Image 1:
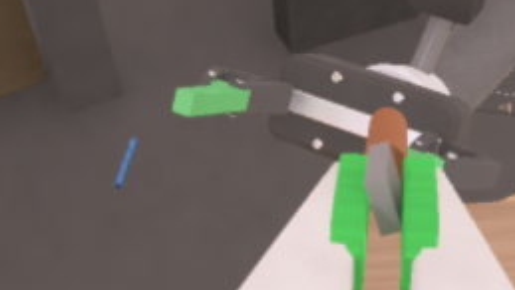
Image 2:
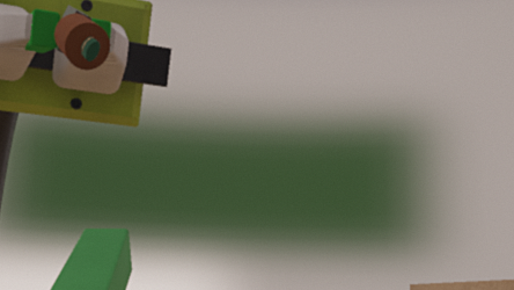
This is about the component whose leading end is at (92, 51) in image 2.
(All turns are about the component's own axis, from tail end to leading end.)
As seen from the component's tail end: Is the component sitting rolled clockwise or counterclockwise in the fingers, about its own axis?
Counterclockwise
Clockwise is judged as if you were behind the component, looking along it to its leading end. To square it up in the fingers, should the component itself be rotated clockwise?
Yes
